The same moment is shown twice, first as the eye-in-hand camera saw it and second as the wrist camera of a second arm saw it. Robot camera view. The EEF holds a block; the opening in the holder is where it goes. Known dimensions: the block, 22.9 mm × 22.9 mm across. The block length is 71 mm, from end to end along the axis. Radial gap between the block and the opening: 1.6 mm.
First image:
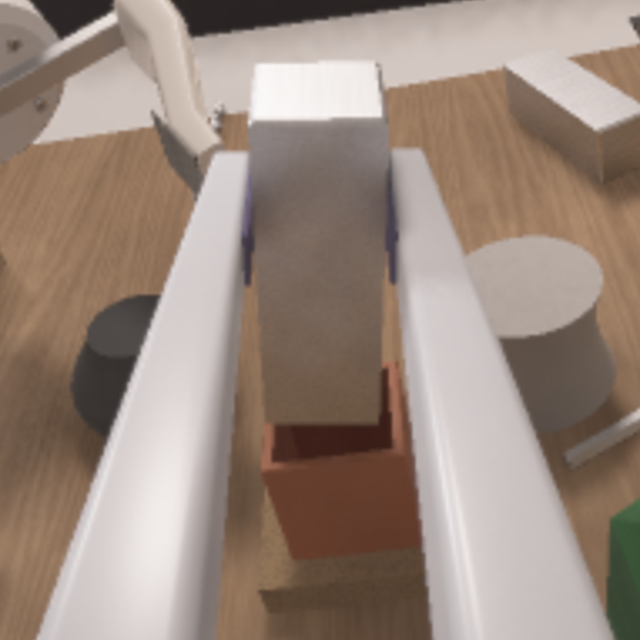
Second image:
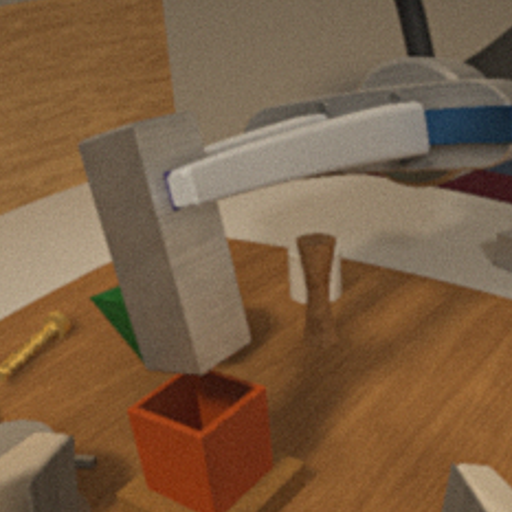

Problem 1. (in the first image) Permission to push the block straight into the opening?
No. Tilt the block's top 10.1° to the left and 3.2° further from the camera, pivoting on its leading end. Shift the block 3.9 mm further from the camera. Then guide it straight in.
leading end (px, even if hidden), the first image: x=321, y=388
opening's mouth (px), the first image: x=332, y=413
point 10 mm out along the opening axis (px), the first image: x=323, y=382
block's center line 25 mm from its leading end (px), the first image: x=320, y=298
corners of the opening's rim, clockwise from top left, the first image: x=276, y=382, x=388, y=366, x=393, y=448, x=271, y=463
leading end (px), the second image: x=199, y=357
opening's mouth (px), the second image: x=196, y=396
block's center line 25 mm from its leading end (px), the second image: x=177, y=279
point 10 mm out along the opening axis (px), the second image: x=191, y=368
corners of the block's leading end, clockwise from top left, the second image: x=151, y=371, x=196, y=342, x=247, y=344, x=202, y=375
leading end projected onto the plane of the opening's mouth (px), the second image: x=204, y=390
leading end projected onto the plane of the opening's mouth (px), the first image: x=331, y=426
